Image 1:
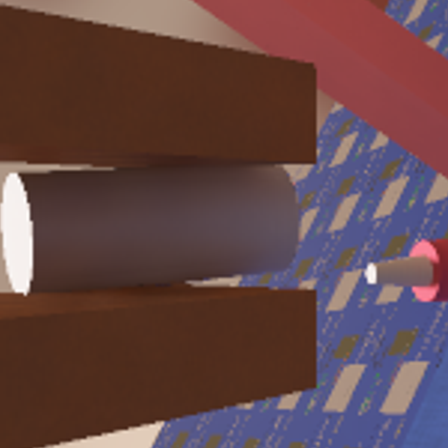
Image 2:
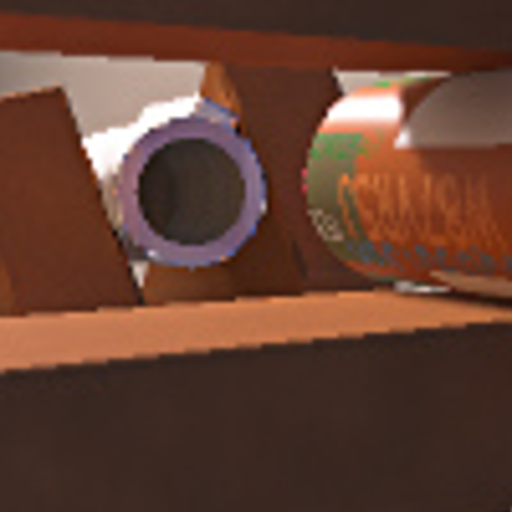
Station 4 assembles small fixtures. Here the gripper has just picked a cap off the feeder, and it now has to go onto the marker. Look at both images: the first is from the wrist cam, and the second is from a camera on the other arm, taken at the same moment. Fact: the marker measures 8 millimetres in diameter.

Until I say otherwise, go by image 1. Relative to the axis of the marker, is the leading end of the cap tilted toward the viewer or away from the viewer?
Away
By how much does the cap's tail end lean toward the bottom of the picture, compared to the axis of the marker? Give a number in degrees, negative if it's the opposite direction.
2.0
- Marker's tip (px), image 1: (371, 274)
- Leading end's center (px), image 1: (276, 216)
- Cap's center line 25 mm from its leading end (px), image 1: (57, 232)
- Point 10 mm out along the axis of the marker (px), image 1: (292, 278)
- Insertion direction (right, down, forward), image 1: [0.90, -0.04, 0.43]
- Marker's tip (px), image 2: (318, 179)
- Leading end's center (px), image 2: (191, 191)
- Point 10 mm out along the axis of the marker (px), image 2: (279, 178)
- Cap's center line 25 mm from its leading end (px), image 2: (128, 195)
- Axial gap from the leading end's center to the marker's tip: 11.6 mm
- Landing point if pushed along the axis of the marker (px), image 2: (233, 193)
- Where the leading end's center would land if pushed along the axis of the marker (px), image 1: (368, 213)
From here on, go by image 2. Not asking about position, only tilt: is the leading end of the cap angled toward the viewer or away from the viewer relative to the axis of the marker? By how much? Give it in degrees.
Toward, 2.4 deg
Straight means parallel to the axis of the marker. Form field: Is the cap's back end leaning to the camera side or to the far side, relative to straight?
The back end leans 2.4° to the far side.
